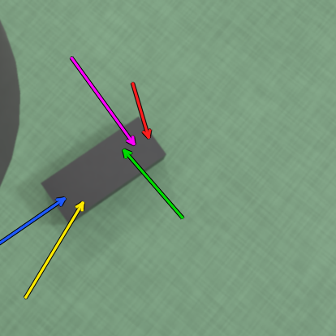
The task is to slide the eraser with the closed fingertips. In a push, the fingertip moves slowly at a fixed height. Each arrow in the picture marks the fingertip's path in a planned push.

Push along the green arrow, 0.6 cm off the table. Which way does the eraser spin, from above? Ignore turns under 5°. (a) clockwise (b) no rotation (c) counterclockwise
c
